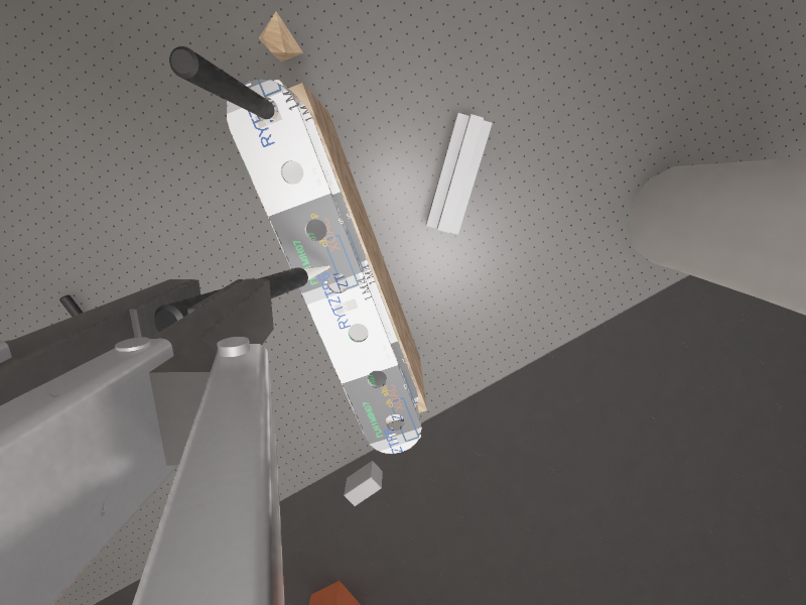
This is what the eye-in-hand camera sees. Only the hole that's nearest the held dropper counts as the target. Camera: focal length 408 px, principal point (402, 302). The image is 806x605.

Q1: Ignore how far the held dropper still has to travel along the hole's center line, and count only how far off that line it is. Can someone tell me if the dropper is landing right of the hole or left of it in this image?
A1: It's landing left of it.

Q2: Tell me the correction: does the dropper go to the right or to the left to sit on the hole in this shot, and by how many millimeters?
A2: To the right, 3.6 millimeters

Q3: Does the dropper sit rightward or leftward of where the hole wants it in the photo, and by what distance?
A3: Leftward, 3.6 mm

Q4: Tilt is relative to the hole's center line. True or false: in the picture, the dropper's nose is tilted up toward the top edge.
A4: False

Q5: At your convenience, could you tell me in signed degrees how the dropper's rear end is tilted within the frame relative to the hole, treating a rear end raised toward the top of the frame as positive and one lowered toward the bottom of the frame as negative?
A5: +4°

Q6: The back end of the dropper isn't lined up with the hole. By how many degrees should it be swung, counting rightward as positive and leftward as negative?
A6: +10°

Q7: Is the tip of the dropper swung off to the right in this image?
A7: Yes.

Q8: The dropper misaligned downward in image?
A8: No
